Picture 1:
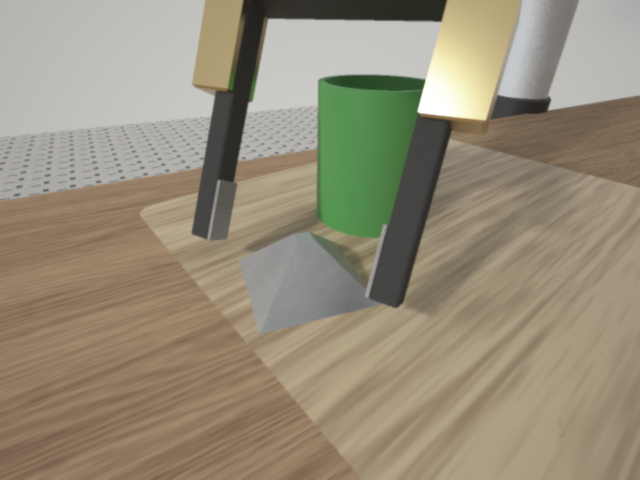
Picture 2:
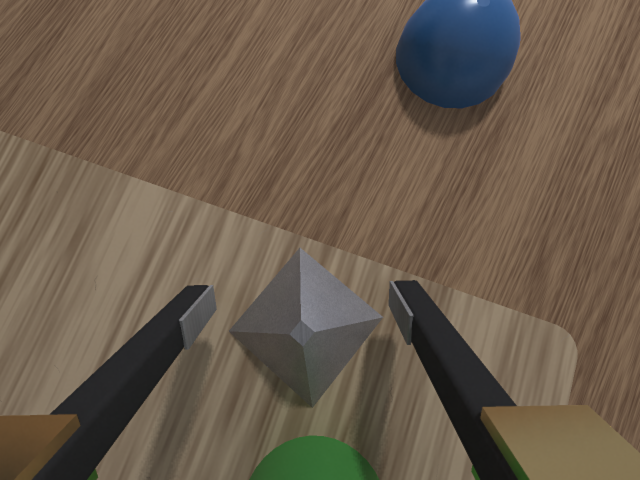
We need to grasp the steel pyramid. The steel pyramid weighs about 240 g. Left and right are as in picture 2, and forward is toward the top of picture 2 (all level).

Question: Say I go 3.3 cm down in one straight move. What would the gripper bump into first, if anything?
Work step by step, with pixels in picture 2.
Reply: Path of the gripper's tip: (301, 295) to (306, 292)
Height above the table: 1.9 cm to -1.4 cm
After 1.8 cm, a finger hits the table at (382, 302).
Answer: The table
